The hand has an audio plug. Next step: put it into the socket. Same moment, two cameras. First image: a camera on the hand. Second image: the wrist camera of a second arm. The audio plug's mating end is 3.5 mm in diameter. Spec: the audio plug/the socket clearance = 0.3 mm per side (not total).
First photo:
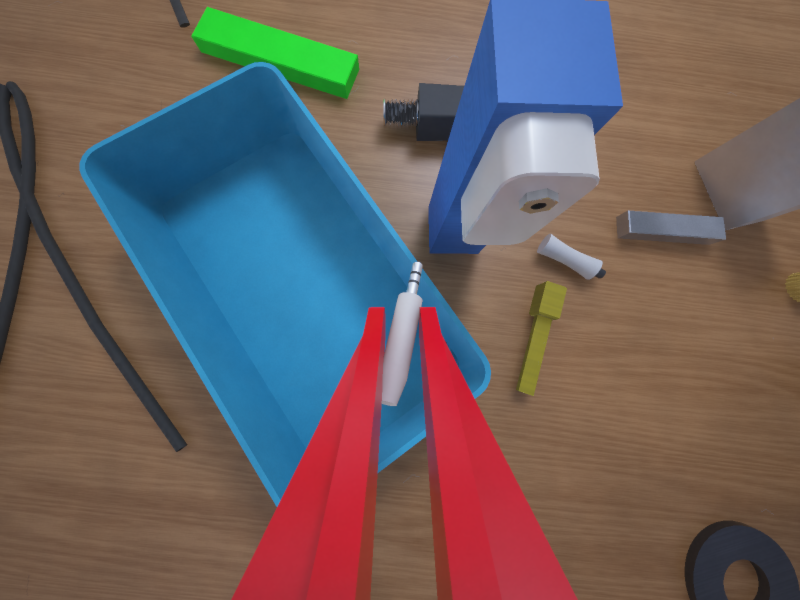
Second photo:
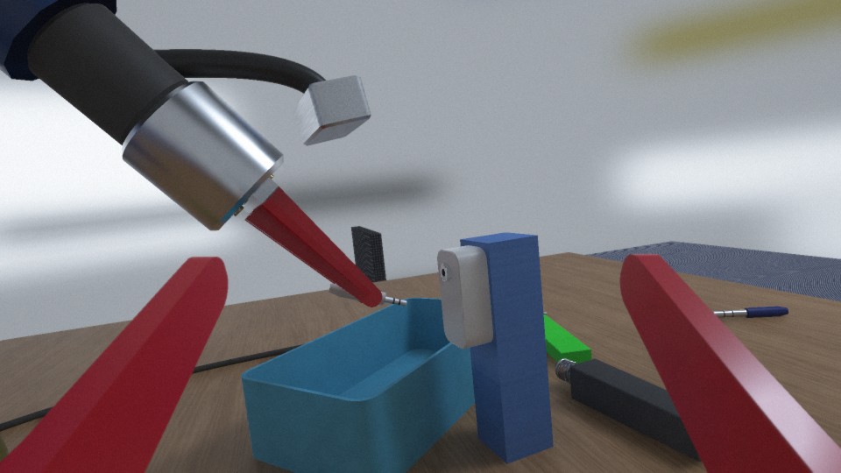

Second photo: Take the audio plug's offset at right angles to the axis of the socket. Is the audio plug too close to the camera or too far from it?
Too far

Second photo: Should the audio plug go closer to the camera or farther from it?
Closer

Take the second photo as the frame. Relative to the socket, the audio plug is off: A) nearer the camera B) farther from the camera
B

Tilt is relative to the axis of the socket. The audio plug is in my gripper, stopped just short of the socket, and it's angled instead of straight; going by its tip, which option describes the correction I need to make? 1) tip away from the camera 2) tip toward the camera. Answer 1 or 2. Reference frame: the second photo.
1

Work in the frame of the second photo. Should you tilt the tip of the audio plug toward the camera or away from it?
away

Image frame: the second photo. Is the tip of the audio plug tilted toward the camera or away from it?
toward

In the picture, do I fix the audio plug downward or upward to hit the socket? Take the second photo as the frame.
Fix it upward in the picture.

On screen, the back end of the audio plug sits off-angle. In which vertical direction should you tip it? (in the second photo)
Down

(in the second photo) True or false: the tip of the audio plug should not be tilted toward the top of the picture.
False

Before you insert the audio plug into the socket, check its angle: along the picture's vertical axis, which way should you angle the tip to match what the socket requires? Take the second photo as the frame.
Up
